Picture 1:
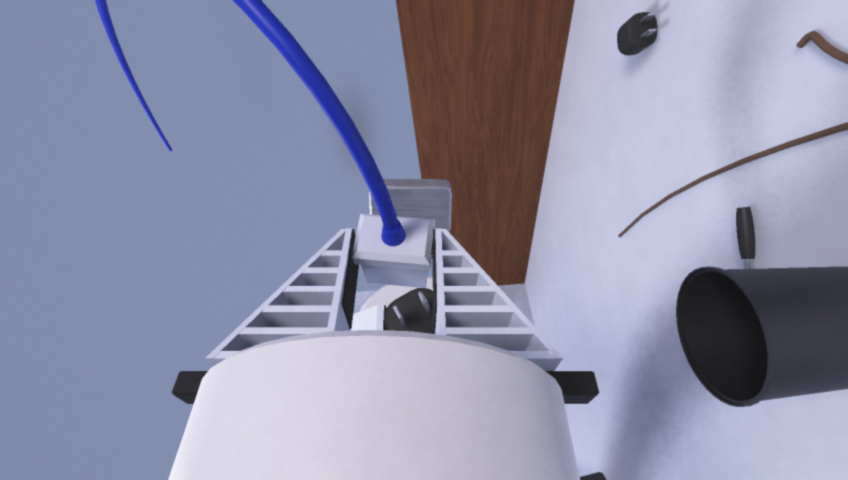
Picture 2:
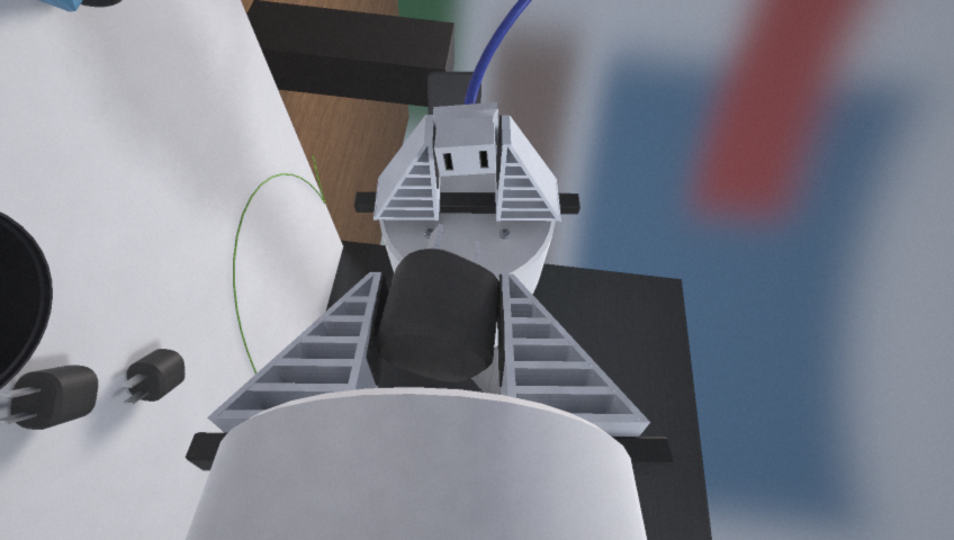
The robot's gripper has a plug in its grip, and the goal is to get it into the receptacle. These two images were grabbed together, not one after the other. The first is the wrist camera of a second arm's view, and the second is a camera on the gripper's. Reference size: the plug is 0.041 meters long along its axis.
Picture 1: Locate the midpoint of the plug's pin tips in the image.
(410, 304)
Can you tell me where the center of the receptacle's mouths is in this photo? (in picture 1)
(399, 268)
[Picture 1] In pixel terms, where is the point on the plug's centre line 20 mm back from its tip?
(416, 318)
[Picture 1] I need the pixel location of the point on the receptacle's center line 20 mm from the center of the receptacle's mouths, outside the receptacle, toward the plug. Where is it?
(402, 289)
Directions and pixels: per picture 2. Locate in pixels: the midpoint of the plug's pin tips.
(455, 237)
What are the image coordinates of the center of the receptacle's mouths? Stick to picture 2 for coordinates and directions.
(465, 160)
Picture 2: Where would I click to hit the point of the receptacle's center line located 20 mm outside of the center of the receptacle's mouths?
(464, 200)
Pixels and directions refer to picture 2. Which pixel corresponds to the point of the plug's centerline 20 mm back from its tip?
(445, 290)
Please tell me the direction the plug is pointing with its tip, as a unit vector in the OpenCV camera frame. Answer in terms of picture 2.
[0.11, -0.80, 0.59]
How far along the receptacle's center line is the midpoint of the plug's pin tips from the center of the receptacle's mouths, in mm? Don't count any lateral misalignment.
36.0 mm
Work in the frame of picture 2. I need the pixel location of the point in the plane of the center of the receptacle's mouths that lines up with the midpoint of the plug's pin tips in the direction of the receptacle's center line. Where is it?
(459, 161)
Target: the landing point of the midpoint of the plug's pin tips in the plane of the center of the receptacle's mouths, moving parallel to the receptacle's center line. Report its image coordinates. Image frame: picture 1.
(405, 269)
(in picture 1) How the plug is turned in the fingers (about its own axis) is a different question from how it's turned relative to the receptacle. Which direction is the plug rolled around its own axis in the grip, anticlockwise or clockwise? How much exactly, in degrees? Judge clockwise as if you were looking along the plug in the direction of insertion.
30° clockwise
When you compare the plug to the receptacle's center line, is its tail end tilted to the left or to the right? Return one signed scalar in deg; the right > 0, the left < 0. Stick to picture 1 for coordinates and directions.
6
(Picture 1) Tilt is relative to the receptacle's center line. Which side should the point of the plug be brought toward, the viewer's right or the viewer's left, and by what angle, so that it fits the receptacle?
The viewer's right, 6°
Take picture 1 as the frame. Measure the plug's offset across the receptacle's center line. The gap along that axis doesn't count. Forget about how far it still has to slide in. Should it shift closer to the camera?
No
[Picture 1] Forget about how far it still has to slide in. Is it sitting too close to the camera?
Yes
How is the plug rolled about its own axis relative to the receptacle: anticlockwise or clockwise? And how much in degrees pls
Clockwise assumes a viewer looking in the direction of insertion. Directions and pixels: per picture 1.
36° clockwise
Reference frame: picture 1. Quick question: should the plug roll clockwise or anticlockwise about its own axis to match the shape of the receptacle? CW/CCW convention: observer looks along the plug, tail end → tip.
anticlockwise
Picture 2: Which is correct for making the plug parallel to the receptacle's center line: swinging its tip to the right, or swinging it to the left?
left
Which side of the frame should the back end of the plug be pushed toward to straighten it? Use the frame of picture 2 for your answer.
Right
